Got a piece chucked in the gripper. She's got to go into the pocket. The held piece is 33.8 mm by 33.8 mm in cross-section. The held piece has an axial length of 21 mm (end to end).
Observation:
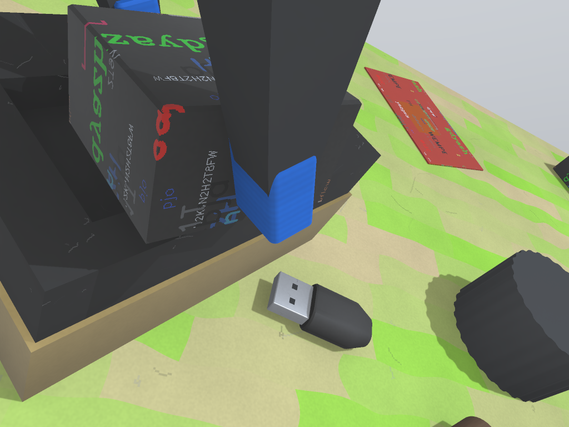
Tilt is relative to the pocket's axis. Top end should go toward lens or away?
toward

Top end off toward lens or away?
away

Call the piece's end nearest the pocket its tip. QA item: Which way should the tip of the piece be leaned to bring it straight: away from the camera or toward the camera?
The tip should be leaned 10° away from the camera.

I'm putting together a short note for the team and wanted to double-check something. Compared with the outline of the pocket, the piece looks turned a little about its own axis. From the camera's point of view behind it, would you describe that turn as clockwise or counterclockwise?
Clockwise

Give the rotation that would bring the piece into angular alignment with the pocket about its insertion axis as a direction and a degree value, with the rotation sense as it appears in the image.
anticlockwise 10 deg

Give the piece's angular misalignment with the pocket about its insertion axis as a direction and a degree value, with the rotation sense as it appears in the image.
clockwise 10 deg

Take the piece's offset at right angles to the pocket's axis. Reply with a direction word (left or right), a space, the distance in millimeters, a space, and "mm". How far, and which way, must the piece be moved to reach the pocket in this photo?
left 13.3 mm

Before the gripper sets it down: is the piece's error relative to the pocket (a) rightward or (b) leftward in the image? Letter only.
a

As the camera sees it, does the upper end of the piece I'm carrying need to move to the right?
Yes

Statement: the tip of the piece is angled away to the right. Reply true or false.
true

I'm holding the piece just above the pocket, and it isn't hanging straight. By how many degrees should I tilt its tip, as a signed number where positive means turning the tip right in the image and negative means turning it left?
-11°

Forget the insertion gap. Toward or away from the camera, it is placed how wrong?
Too much toward the camera
